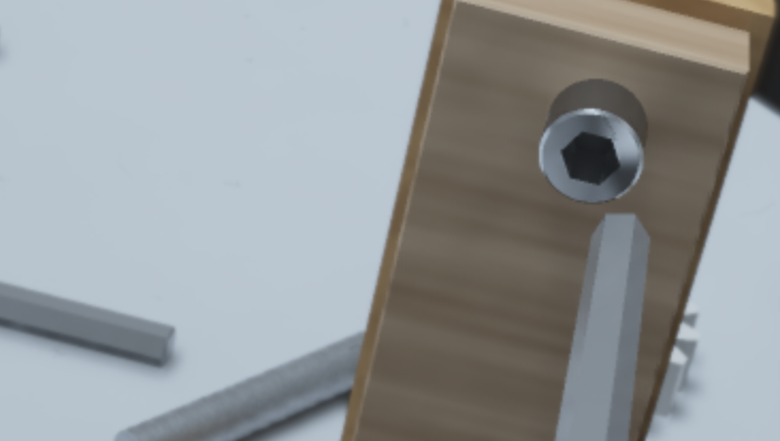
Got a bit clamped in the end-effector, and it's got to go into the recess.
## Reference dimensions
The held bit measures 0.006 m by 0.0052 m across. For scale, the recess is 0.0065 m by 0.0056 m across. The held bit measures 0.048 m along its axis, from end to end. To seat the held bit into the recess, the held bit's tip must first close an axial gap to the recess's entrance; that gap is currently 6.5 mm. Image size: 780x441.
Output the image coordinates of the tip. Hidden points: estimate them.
(621, 235)
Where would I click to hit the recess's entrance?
(590, 158)
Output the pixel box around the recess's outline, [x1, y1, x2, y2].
[561, 132, 619, 184]
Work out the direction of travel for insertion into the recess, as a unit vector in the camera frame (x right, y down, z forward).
[0.05, -0.33, 0.94]
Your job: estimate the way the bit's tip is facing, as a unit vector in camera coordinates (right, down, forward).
[0.05, -0.33, 0.94]
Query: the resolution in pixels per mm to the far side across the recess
8.6
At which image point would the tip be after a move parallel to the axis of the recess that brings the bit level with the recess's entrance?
(625, 204)
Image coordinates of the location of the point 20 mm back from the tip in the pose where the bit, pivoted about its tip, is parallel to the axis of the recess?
(605, 344)
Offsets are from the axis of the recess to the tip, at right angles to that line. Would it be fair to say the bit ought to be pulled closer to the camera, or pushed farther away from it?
pulled
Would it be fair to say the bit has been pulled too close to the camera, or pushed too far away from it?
pushed
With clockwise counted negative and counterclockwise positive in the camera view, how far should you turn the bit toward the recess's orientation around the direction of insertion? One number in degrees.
-15°
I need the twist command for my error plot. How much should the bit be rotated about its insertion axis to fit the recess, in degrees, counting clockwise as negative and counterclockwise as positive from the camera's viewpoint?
-15°
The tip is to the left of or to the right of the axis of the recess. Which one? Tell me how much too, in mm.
4.4 mm right
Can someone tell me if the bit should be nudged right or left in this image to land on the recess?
It should be nudged left.
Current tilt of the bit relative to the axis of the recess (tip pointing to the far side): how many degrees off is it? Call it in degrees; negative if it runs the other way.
0
